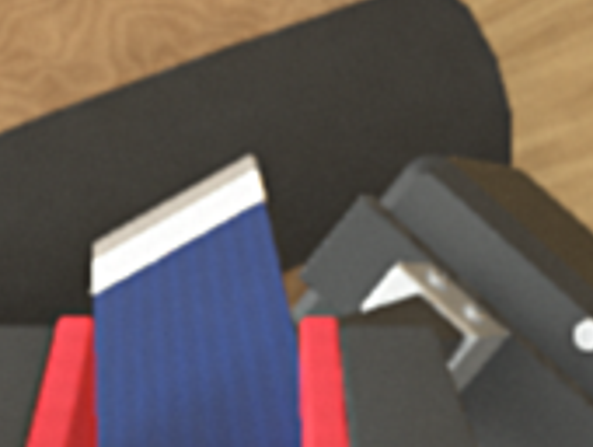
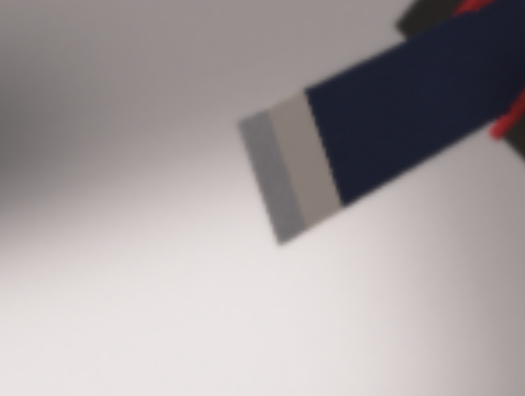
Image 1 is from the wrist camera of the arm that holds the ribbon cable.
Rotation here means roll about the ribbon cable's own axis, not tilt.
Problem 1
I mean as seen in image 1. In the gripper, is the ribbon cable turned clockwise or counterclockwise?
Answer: Counterclockwise
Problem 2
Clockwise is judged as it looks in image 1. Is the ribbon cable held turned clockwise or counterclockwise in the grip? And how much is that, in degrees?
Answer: 29.6 degrees counterclockwise
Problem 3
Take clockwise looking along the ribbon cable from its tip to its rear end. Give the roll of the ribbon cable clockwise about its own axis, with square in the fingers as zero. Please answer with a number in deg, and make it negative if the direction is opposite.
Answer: +29.6
